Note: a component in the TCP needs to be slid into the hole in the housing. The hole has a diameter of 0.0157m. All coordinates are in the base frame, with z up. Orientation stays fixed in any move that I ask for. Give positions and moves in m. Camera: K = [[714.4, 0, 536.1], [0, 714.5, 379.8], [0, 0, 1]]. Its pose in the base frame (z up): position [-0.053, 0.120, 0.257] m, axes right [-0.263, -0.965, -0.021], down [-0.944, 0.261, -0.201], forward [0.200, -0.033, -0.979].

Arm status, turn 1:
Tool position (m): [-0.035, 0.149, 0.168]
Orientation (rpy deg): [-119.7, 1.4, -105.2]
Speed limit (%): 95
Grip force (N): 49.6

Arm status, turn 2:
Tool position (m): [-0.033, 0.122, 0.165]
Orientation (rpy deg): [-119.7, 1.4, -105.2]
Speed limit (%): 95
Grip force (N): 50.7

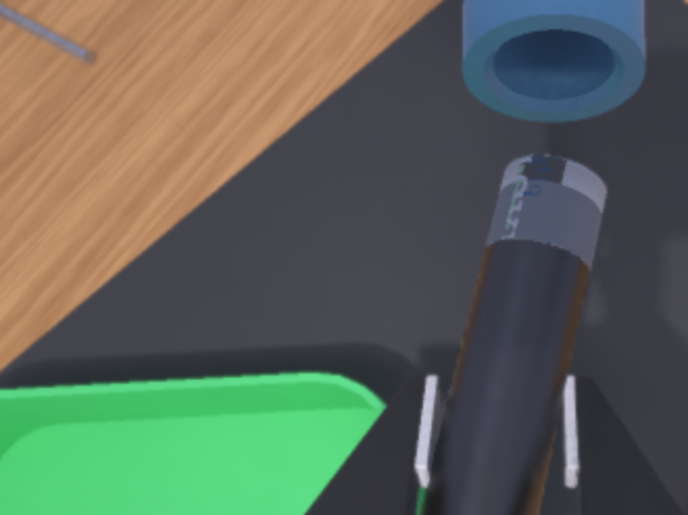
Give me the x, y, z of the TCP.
[-0.033, 0.122, 0.165]
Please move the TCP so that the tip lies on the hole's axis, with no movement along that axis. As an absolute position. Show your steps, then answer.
Now at [-0.033, 0.122, 0.165]
Move by [0.000, 0.000, 0.008]
x: -0.033 + 0.000 = -0.033
y: 0.122 + 0.000 = 0.122
z: 0.165 + 0.008 = 0.173
=> [-0.033, 0.122, 0.173]
